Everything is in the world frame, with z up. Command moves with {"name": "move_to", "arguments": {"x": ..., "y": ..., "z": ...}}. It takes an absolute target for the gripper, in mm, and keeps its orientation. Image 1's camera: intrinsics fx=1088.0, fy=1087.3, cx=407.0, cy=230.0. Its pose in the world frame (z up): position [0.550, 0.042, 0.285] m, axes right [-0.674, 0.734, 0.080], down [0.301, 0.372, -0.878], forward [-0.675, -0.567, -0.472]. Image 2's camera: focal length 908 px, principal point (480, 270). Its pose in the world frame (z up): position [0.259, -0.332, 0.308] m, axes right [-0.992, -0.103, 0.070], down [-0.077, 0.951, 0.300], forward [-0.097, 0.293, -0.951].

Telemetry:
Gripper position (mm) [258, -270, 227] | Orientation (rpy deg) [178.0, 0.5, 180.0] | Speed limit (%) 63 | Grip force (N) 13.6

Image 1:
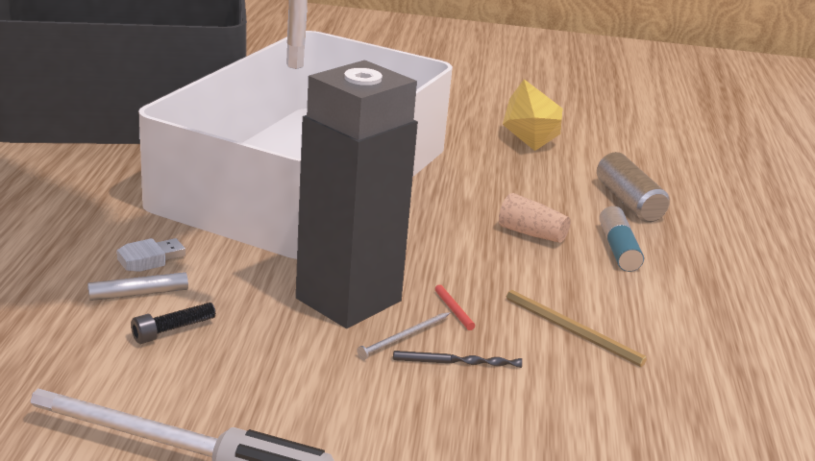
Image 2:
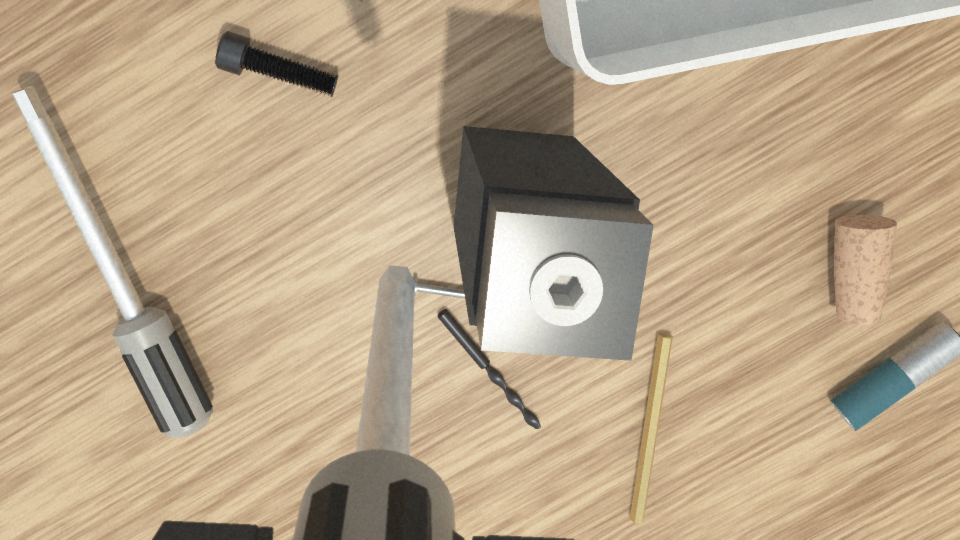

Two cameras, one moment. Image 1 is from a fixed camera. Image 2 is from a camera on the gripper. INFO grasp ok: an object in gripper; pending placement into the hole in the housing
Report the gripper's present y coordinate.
-270 mm
